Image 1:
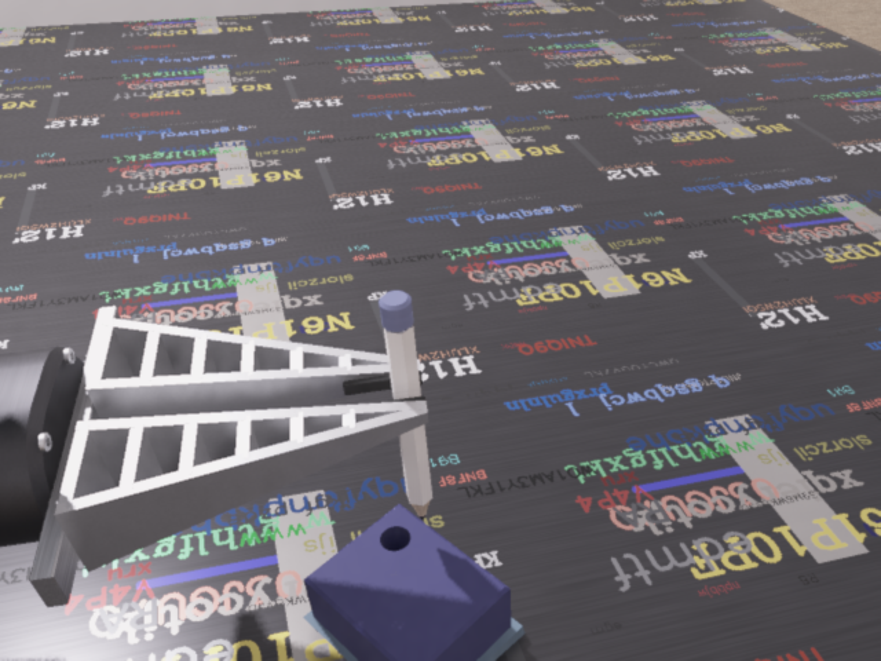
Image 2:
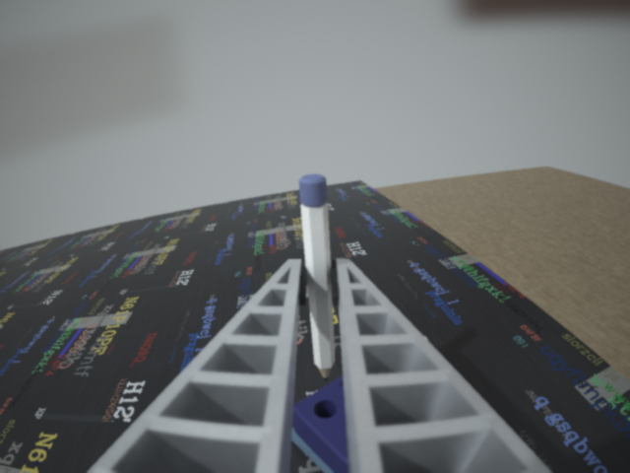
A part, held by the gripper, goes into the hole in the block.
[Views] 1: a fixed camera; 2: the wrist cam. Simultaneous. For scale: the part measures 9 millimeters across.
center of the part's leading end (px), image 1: (422,519)
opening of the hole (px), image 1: (395,538)
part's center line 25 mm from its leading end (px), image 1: (416,468)
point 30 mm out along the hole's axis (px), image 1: (386,479)
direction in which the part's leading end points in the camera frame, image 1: [0.07, 0.78, 0.62]
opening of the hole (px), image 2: (325,409)
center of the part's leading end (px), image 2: (325,380)
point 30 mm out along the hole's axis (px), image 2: (322,364)
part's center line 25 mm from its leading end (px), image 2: (323,340)
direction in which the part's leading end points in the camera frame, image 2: [0.07, 0.91, 0.41]
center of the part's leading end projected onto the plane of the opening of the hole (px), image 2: (326,392)
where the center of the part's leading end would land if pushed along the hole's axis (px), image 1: (424,536)
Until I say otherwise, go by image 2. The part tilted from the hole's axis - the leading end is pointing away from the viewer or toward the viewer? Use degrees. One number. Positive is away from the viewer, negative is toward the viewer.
0
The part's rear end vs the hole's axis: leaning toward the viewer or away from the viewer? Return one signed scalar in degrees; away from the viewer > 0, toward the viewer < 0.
0
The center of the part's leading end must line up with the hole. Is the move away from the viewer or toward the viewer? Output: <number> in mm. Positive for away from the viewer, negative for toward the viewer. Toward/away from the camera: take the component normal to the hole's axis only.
-10
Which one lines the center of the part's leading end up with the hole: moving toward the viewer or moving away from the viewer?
toward
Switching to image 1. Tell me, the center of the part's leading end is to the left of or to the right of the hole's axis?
right
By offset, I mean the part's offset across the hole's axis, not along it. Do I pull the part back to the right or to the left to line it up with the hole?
left
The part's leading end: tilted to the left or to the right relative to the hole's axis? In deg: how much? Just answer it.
0 degrees
